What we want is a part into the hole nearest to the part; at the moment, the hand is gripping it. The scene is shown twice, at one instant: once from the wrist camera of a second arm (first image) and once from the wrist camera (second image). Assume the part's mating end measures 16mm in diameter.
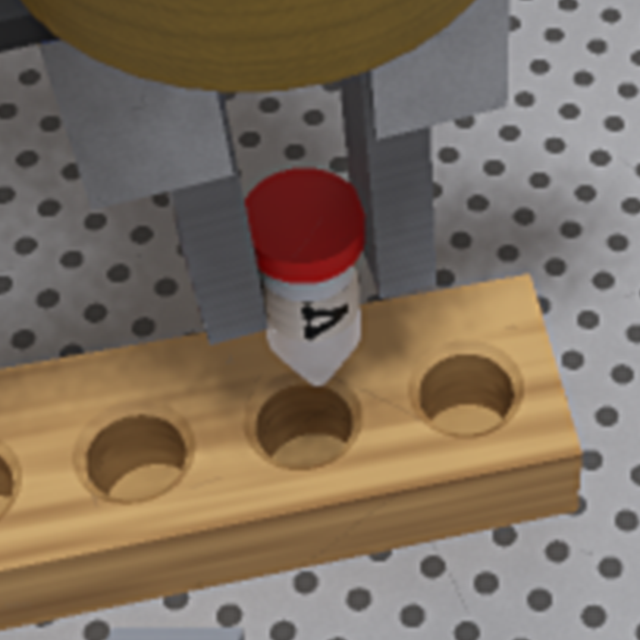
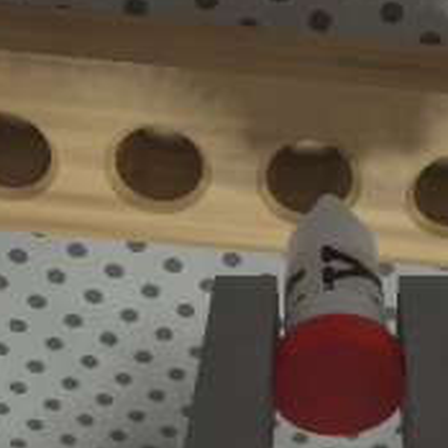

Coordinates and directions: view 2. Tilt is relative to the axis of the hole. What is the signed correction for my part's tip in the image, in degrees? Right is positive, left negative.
2°
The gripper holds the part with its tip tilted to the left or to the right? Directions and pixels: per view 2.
The tip is tilted to the left.
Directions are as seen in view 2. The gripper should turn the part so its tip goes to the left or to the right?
So the tip goes to the right.
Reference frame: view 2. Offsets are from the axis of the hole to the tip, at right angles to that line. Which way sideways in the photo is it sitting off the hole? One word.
right
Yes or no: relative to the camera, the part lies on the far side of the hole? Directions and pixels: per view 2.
No
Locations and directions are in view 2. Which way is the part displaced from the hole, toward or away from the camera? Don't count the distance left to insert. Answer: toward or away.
toward
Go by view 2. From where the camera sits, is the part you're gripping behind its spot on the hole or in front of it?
In front
